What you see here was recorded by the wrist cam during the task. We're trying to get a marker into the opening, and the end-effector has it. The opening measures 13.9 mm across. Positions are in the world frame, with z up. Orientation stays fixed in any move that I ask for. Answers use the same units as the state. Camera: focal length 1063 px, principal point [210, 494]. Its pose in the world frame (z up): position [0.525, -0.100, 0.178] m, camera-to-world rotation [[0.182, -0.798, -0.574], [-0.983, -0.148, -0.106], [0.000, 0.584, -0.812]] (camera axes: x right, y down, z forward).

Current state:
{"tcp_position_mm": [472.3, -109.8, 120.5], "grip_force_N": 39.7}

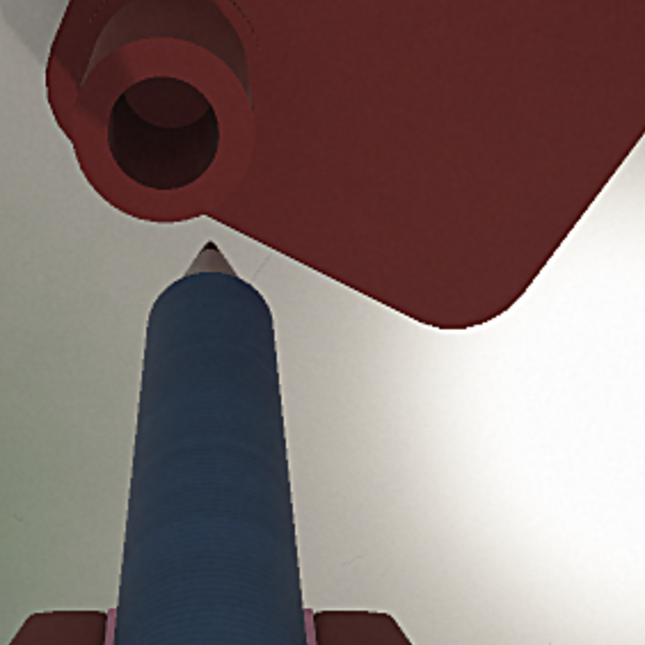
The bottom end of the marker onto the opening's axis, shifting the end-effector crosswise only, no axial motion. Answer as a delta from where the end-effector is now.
[9.3, 7.7, 0.0]

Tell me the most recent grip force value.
39.7 N
